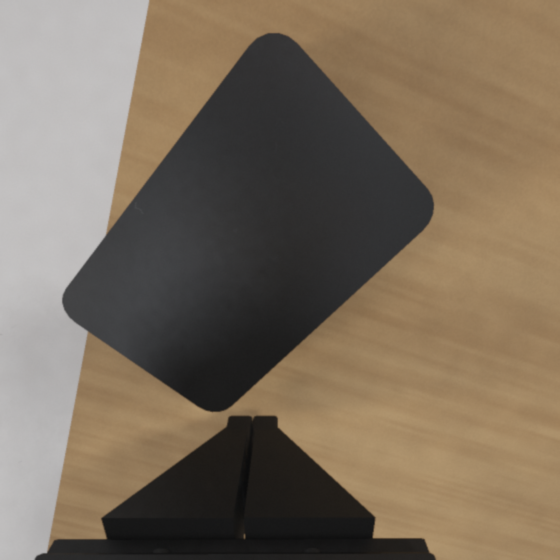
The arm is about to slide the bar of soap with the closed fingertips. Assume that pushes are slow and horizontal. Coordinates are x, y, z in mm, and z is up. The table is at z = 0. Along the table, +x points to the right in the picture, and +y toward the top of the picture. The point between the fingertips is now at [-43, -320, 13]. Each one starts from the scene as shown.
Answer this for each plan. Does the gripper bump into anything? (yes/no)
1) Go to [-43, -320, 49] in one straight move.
no
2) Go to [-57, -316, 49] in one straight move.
no
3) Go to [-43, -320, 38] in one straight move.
no
